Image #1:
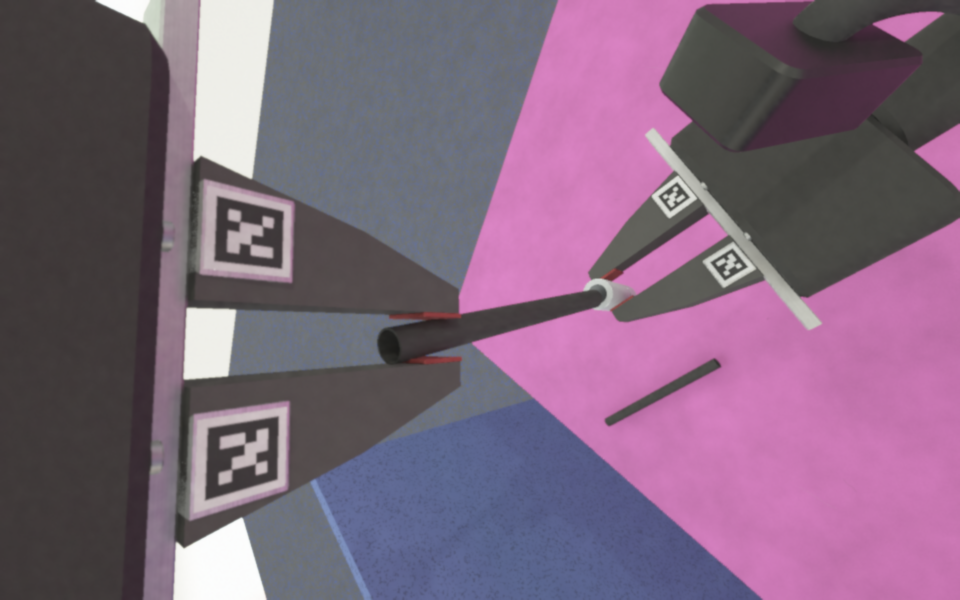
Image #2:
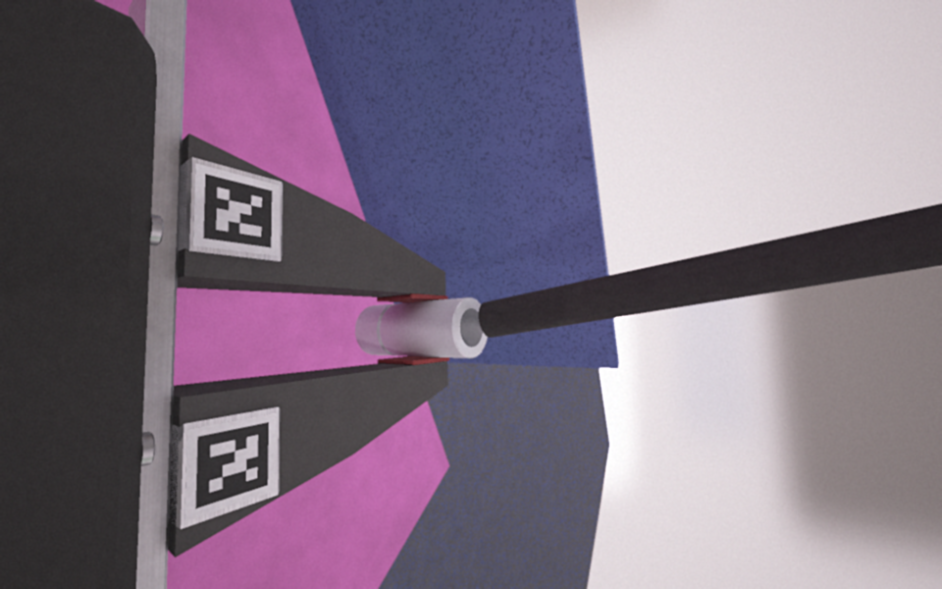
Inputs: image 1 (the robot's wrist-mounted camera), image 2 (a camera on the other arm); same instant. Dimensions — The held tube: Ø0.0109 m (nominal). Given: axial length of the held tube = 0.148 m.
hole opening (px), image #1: (597, 294)
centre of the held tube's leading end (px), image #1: (593, 298)
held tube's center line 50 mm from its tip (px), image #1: (551, 308)
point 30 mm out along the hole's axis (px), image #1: (574, 290)
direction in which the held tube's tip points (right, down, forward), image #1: [0.62, -0.09, 0.78]
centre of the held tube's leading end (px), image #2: (487, 319)
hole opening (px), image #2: (471, 327)
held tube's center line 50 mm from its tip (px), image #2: (671, 285)
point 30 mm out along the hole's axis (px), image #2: (566, 325)
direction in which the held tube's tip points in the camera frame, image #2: [-0.84, 0.20, 0.51]
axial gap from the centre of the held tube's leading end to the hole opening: 4.6 mm
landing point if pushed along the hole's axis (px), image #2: (475, 320)
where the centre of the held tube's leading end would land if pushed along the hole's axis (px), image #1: (596, 299)
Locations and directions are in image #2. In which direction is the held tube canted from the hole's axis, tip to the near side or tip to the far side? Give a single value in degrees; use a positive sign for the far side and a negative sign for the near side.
-5
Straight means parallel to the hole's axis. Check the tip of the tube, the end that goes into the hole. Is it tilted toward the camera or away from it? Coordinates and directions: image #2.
Toward the camera
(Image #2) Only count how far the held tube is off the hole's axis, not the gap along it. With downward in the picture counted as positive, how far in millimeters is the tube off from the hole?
-2.2 mm
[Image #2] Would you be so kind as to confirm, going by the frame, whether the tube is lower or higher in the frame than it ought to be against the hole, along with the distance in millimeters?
Higher, 2.2 mm
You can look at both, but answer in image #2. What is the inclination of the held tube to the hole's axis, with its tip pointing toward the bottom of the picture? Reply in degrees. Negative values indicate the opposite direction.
+7
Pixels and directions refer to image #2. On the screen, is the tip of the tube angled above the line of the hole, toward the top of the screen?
No
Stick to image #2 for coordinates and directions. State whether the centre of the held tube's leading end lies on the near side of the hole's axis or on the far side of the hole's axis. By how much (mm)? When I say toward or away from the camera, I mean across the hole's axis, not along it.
far side, 2.0 mm
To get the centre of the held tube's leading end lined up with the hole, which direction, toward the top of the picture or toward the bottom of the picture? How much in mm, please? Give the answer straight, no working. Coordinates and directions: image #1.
up, 3.0 mm
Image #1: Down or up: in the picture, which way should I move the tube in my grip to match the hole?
up
